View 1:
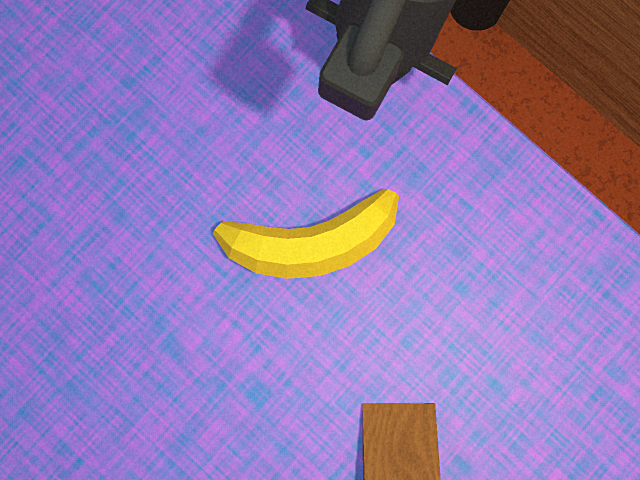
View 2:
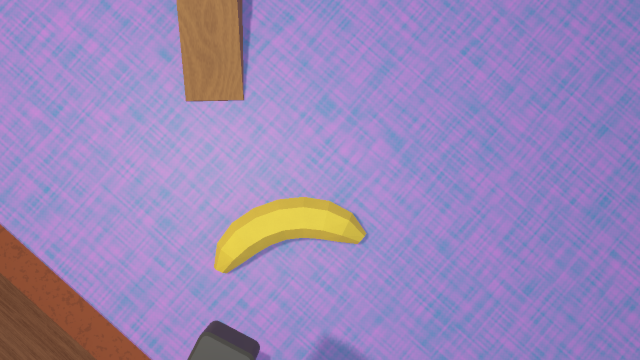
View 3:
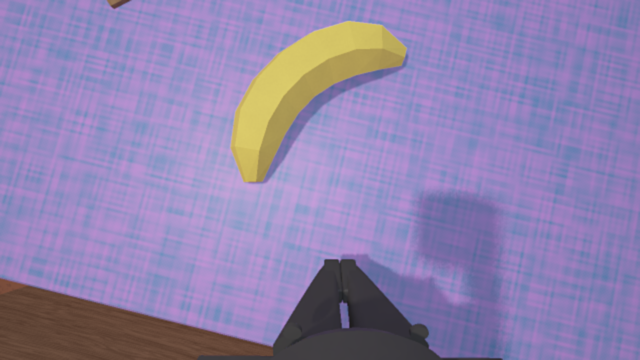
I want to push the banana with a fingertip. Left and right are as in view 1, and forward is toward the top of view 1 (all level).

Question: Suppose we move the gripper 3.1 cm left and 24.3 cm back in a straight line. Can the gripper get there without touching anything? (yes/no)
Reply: no
